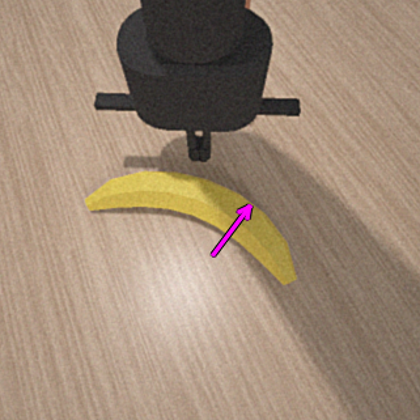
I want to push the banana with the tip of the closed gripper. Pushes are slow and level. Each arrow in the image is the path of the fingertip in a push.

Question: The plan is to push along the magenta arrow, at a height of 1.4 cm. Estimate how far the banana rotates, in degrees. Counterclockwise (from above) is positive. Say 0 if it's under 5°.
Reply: 27
